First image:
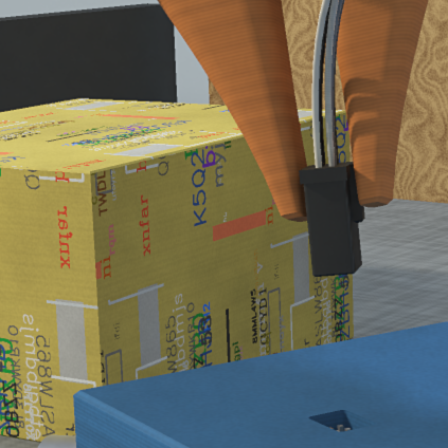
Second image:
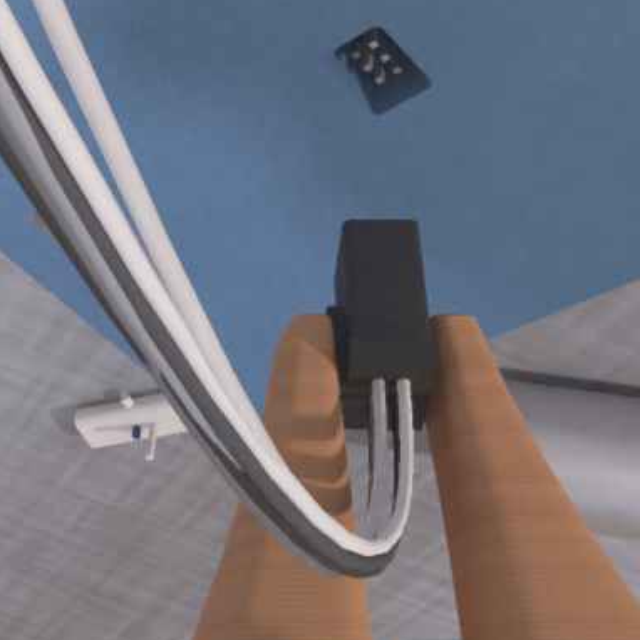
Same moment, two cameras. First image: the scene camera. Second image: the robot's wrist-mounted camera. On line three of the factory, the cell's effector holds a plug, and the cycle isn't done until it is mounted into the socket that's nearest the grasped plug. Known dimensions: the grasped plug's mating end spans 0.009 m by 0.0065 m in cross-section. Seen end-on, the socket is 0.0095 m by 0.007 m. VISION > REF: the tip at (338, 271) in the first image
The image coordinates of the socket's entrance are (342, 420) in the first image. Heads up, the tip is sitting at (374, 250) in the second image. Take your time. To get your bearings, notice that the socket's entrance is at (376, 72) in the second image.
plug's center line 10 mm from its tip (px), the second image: (382, 338)
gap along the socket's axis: 0.0227 m
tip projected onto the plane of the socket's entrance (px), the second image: (378, 91)

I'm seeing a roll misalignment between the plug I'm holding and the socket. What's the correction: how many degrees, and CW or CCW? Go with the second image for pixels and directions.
41° CCW

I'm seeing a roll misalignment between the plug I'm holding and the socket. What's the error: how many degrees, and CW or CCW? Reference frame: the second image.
41° CW
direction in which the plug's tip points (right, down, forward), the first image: [0.10, 0.99, 0.13]

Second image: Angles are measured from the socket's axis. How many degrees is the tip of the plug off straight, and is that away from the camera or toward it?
5°, toward the camera

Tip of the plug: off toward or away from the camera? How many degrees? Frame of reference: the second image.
Toward, 5°

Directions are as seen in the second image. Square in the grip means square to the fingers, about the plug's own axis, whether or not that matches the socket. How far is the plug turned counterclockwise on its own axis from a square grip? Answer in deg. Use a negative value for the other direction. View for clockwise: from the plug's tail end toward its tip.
8
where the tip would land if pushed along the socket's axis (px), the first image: (341, 415)
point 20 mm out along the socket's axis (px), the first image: (339, 292)
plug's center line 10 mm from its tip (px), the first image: (331, 205)

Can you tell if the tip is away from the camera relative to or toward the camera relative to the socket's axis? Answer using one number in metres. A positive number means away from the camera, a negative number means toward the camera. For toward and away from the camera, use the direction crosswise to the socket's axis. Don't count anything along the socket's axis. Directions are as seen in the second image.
0.0024

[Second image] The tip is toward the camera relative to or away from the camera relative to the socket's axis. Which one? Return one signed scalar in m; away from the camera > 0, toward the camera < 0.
0.0024

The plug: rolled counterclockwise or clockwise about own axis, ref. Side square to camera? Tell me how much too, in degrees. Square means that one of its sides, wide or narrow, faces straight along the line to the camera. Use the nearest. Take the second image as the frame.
clockwise, 10°

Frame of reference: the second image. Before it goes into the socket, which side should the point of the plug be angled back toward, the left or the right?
It should be angled back toward the right.

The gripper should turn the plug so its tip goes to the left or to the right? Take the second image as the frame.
So the tip goes to the right.
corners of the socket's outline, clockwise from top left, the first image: (306, 417), (344, 409), (378, 423), (340, 432)
